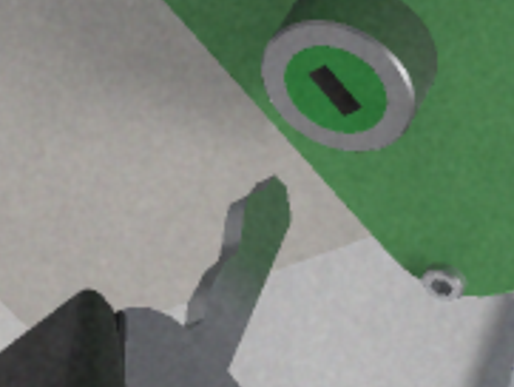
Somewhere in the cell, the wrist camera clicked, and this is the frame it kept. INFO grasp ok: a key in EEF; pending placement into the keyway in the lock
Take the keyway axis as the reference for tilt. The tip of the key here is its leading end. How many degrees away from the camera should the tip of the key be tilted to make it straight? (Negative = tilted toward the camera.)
-6°

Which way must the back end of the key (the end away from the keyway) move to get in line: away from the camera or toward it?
Away from the camera

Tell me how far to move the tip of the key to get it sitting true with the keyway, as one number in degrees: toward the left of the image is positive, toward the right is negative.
-5°

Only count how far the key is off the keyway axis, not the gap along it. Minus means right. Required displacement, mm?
-1 mm

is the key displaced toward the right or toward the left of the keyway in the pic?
toward the left
